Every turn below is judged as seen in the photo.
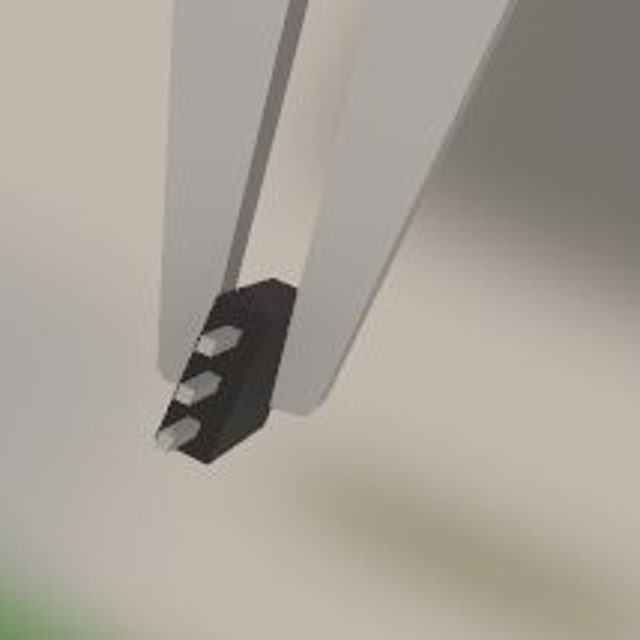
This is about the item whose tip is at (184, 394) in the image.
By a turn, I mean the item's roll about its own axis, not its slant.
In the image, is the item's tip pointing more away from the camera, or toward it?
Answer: Toward

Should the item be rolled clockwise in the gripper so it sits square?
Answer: No

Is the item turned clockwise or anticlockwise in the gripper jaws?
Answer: Clockwise
